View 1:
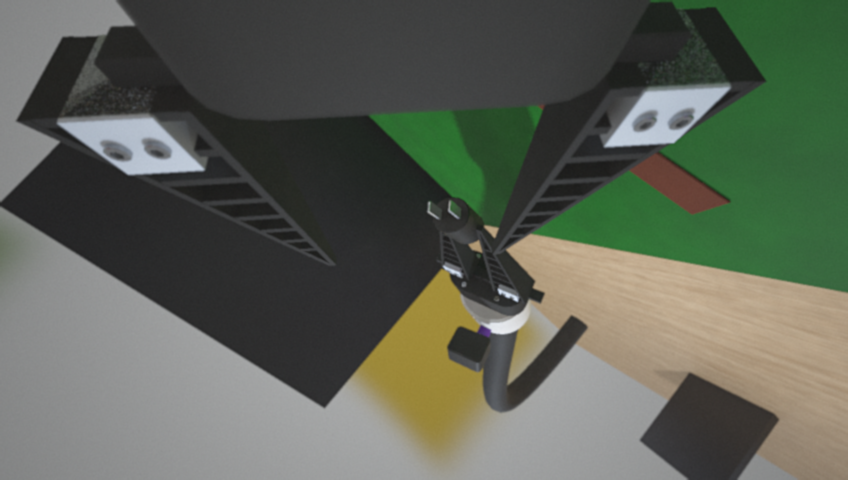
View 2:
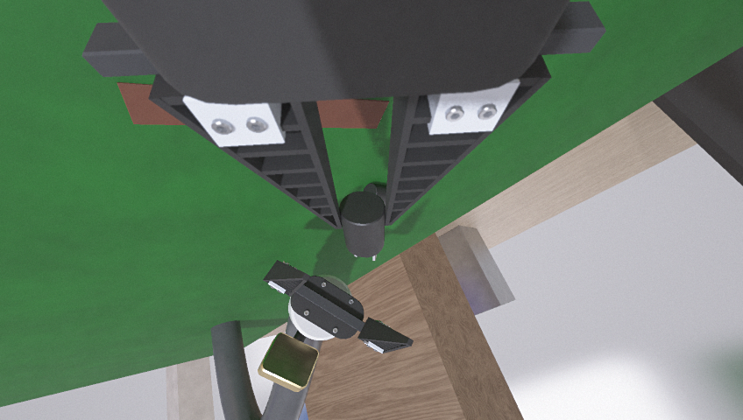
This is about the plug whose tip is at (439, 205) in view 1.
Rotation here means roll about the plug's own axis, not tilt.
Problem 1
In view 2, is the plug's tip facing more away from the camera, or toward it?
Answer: away

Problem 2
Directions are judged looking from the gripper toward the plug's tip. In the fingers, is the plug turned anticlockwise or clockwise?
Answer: clockwise

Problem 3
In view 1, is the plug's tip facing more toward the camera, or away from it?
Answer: toward

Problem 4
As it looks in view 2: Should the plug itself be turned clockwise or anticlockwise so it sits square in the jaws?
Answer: anticlockwise
